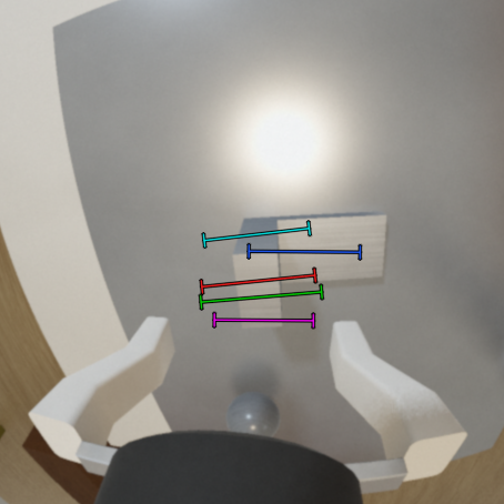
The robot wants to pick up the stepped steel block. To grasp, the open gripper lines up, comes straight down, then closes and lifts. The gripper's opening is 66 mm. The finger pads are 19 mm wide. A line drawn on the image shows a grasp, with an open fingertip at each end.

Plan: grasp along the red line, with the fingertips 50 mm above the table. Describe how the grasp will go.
It's held firmly, and lifts cleanly.
